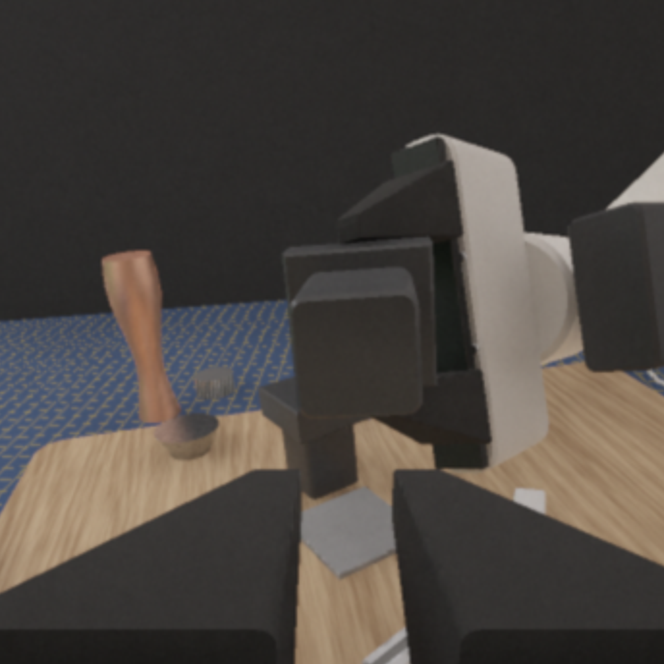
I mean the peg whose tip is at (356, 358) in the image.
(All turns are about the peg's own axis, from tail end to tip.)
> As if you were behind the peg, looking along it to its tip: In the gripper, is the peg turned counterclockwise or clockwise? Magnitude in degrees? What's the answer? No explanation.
Counterclockwise, 5.2 degrees

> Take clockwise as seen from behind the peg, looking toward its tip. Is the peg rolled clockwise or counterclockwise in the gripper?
Counterclockwise

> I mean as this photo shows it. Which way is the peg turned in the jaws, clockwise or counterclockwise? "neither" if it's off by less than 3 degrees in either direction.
Clockwise

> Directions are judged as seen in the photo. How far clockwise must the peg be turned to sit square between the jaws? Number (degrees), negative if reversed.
-5.2
